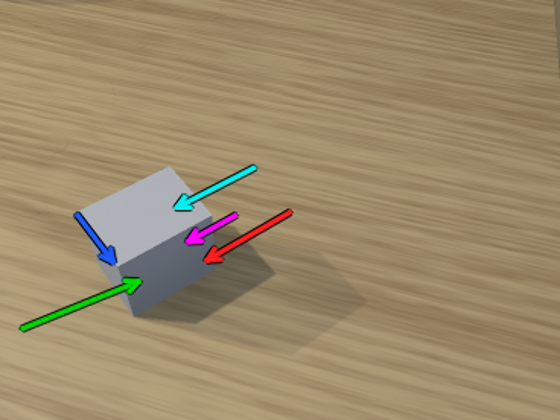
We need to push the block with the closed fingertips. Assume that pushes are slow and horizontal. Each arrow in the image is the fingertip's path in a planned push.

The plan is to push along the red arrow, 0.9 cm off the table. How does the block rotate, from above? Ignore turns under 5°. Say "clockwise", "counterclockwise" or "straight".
clockwise
